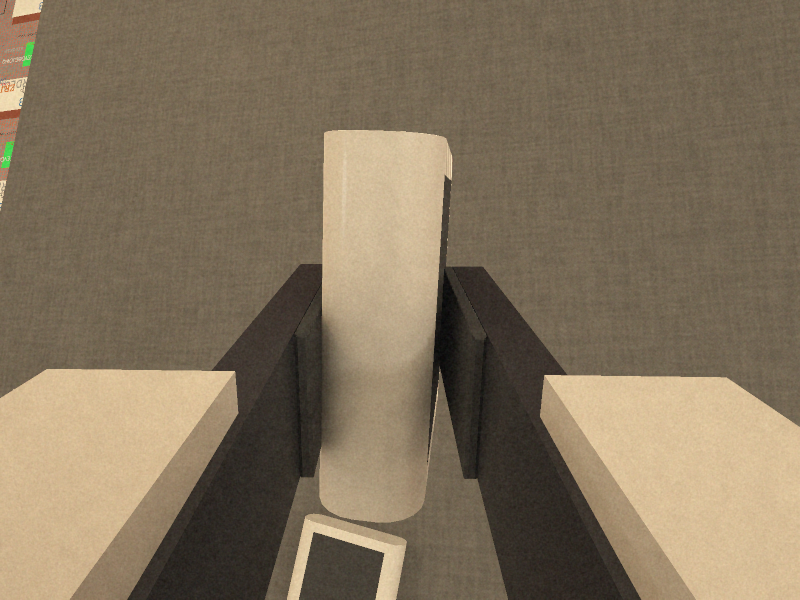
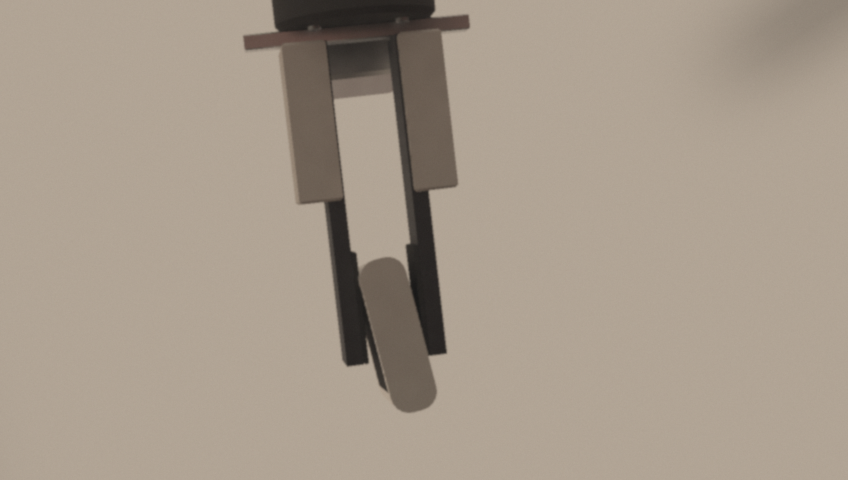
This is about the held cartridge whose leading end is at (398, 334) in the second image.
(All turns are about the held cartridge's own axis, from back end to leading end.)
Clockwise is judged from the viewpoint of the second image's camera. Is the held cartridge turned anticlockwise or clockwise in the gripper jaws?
Anticlockwise
